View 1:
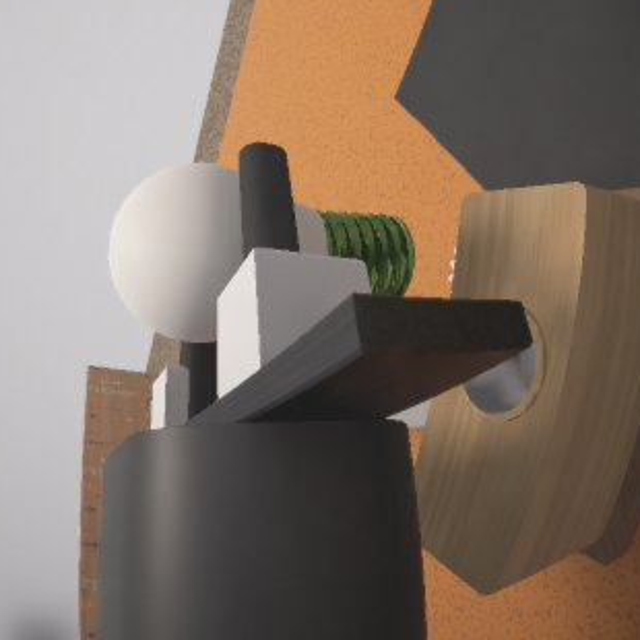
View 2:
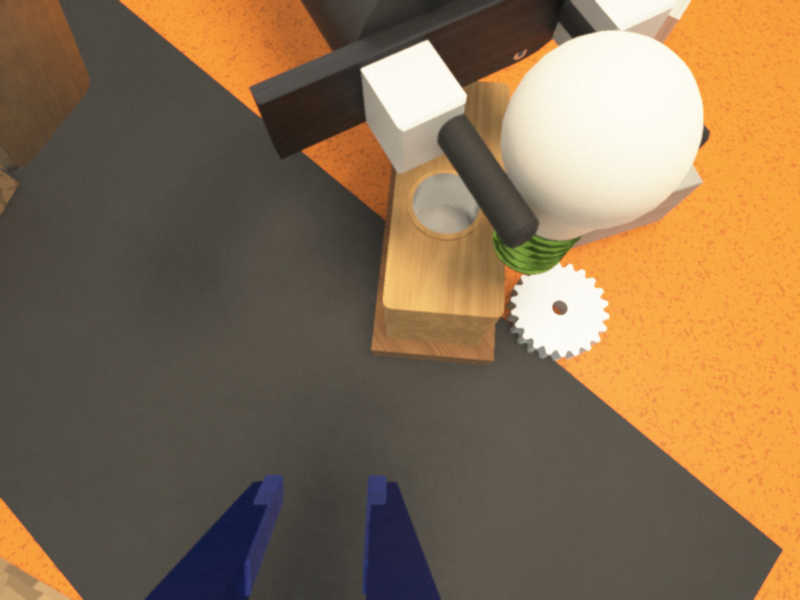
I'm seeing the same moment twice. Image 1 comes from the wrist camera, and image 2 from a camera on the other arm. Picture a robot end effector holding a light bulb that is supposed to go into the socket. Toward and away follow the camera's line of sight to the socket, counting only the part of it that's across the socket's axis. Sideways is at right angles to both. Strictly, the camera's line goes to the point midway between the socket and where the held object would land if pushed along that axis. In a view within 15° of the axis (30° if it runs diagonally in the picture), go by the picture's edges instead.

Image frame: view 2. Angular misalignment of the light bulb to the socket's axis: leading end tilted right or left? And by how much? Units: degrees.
left, 1.1°
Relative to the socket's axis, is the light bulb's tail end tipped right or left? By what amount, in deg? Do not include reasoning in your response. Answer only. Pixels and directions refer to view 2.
right, 1.1°
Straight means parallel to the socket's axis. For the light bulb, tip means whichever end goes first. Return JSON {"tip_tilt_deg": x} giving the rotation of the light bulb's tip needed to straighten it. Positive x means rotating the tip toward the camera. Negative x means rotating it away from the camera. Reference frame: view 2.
{"tip_tilt_deg": -5.0}
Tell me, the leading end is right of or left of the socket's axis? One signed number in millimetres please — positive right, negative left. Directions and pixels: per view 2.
33.2
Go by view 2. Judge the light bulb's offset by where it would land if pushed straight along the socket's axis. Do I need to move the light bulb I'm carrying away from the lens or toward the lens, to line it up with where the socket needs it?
I need to move it away from the lens.
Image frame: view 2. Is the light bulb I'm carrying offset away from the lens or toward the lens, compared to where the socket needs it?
It's offset toward the lens.
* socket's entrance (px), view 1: [496, 362]
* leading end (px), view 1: [391, 260]
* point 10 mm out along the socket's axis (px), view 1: [469, 364]
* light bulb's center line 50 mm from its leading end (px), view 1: [216, 253]
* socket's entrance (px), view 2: [446, 202]
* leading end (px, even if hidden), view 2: [527, 242]
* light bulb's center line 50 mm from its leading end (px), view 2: [587, 147]
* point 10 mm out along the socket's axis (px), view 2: [448, 190]
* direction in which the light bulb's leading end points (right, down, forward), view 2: [-0.06, 0.37, 0.93]
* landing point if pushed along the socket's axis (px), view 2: [514, 263]
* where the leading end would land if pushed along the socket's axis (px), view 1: [443, 265]
